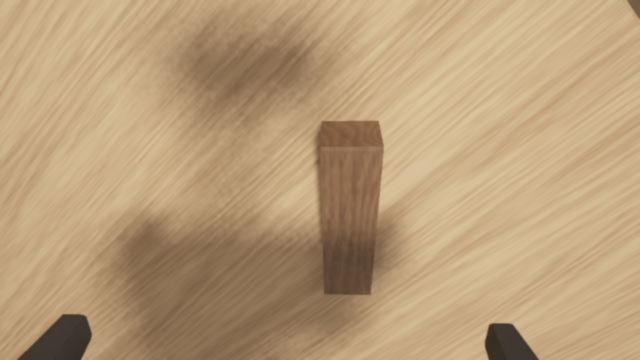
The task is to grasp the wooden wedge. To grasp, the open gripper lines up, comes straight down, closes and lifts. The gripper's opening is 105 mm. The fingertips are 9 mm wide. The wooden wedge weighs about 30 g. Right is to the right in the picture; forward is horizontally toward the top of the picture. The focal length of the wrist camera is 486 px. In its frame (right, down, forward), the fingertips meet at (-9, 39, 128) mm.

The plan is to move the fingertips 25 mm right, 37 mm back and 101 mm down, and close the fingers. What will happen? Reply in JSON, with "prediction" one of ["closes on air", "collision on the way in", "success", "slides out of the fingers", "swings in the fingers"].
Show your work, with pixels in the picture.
Open fingertips: (248, 221) and (467, 225)
Their height above the table: 28 mm
Way in: clear.
Between the pads: nothing. They close 8 mm short of it.
Answer: {"prediction": "closes on air"}

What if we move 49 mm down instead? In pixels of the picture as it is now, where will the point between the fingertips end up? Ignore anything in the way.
(297, 221)

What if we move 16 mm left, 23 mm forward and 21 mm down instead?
(232, 211)

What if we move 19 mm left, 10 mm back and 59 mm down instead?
(249, 226)
